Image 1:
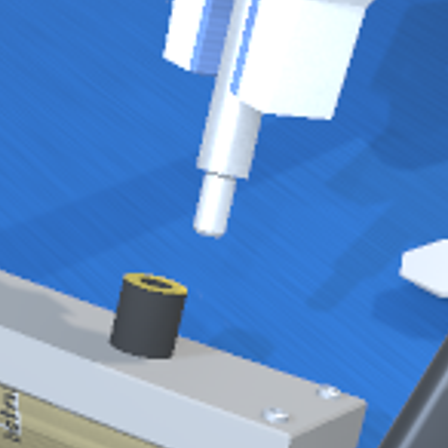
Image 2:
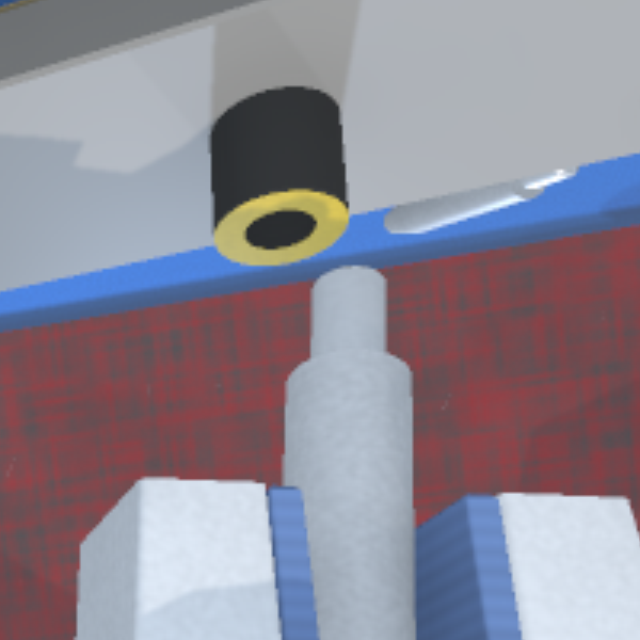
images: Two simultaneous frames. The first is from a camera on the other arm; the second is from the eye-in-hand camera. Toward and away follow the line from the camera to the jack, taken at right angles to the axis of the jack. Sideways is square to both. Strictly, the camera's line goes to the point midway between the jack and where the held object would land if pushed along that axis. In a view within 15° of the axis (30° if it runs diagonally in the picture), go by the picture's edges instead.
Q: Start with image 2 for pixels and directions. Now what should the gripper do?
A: Swing the held connector's back end 4 degrees right and 6 degrees away from the camera, pivoting on its tip. Move the held connector 5.1 mm left and 4.8 mm away from the camera. Then slide it straight in.
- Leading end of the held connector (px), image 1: [207, 234]
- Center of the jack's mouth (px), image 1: [155, 283]
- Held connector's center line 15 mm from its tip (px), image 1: [227, 150]
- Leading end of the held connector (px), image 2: [348, 280]
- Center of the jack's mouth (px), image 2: [280, 229]
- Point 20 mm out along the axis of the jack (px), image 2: [291, 413]
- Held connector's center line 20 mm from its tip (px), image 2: [346, 472]
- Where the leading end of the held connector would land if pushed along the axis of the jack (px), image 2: [341, 185]
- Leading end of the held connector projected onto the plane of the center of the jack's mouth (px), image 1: [194, 290]

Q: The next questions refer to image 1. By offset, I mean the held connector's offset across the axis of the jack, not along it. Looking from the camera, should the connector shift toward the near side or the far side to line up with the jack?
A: Near side

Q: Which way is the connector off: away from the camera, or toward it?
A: away
